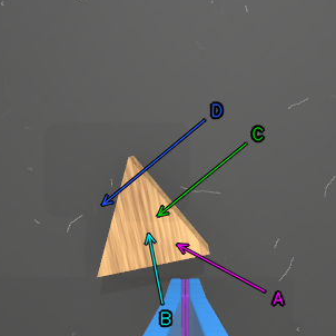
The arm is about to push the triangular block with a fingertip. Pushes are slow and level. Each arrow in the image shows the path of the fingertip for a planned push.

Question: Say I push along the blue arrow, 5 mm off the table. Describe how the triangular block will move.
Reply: It slides, and turns counterclockwise by about 60° (seen from above).
